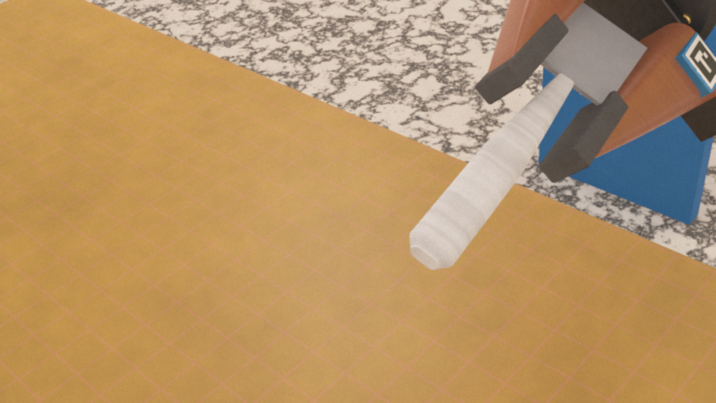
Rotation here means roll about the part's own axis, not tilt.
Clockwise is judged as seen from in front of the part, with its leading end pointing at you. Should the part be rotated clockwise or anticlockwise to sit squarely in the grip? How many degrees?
19° clockwise
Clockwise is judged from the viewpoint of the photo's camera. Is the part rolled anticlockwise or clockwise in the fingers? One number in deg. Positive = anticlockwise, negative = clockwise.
19
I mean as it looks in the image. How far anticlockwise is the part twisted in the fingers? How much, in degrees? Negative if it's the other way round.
19
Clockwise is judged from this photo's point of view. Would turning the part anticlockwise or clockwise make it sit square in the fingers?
Clockwise
